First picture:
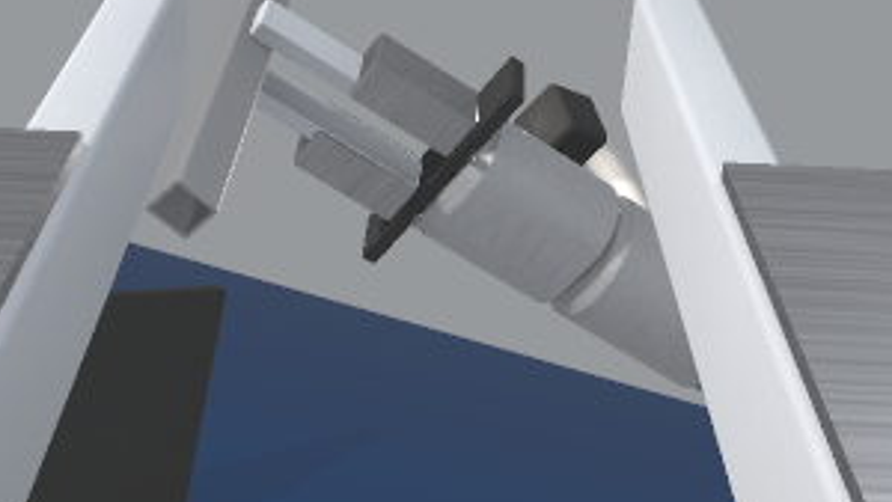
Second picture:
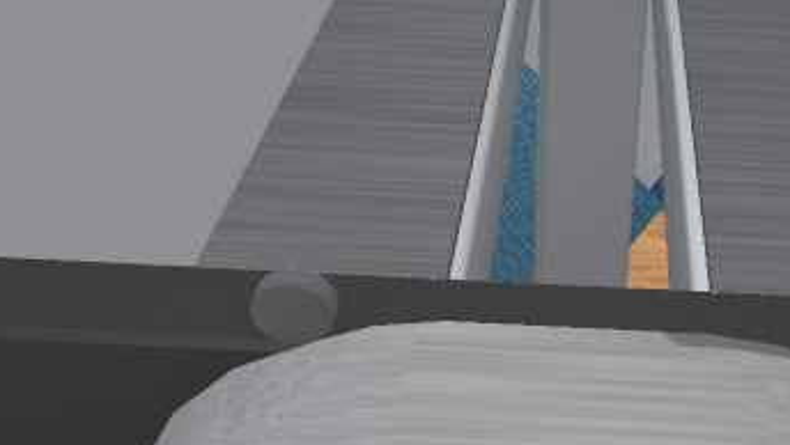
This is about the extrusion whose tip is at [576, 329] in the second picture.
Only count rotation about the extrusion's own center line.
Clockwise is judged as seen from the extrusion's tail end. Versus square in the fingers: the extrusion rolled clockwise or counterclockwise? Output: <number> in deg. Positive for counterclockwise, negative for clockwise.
9

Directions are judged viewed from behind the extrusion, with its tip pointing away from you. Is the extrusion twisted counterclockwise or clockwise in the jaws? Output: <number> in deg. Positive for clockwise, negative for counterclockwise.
-9

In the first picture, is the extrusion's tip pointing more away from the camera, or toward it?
toward

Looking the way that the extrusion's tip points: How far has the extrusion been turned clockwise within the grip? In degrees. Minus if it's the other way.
-9

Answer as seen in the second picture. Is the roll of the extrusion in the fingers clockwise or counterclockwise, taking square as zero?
counterclockwise
